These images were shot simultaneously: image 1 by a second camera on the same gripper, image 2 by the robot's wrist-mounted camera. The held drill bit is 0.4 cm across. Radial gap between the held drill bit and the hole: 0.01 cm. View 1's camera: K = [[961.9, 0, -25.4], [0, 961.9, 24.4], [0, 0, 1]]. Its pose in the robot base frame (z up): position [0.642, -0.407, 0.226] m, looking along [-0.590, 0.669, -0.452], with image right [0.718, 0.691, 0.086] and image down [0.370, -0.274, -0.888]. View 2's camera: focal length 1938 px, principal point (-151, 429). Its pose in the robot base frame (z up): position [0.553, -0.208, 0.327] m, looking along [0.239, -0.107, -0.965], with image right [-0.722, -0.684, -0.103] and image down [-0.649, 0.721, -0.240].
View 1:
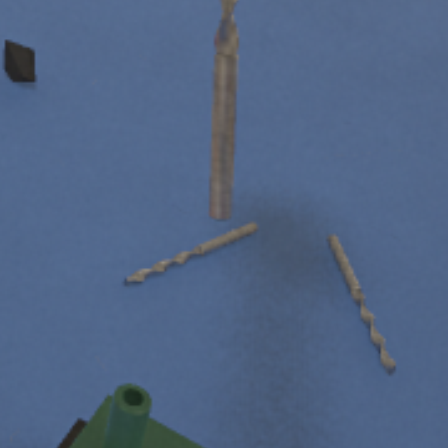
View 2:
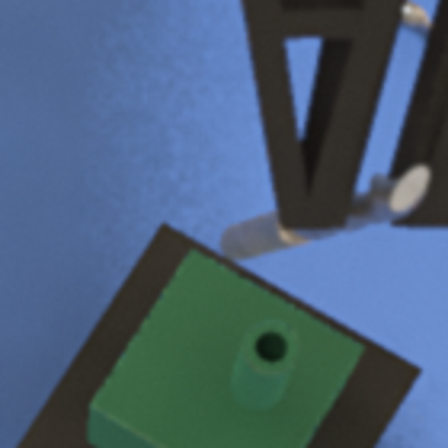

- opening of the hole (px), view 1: (133, 397)
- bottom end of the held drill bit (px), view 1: (220, 217)
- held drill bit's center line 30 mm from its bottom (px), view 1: (226, 49)
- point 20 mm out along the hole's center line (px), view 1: (150, 320)
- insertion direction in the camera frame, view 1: [-0.09, 0.89, 0.45]
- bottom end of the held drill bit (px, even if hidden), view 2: (237, 242)
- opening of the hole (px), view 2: (271, 347)
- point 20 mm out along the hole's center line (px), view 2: (289, 300)
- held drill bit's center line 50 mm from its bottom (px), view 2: (357, 205)
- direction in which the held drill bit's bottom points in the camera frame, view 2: [0.00, -0.03, 1.00]
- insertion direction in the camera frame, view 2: [0.10, 0.24, 0.97]
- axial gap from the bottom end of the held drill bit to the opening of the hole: 0.0440 m
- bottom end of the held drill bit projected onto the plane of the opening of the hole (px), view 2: (207, 355)
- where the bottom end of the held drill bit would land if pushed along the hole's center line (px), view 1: (174, 396)
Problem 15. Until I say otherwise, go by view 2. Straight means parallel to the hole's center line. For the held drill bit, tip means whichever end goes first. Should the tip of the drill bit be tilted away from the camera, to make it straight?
No
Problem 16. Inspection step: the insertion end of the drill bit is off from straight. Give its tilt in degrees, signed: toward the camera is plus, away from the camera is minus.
-13°
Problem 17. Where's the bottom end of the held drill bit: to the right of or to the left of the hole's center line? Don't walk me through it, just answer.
left
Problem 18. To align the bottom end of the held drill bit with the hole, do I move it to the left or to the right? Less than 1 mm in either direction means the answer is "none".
right
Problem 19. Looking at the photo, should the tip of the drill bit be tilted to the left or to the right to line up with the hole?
To the right.
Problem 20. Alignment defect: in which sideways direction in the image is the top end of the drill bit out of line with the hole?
Right
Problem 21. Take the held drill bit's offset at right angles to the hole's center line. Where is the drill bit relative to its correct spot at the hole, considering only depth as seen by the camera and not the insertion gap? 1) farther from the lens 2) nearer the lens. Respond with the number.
2
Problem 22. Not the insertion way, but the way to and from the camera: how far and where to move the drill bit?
3.6 mm farther from the camera
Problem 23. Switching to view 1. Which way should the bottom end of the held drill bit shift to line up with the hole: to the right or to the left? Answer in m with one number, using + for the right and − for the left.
-0.0076
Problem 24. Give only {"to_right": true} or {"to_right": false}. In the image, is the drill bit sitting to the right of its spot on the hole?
{"to_right": true}
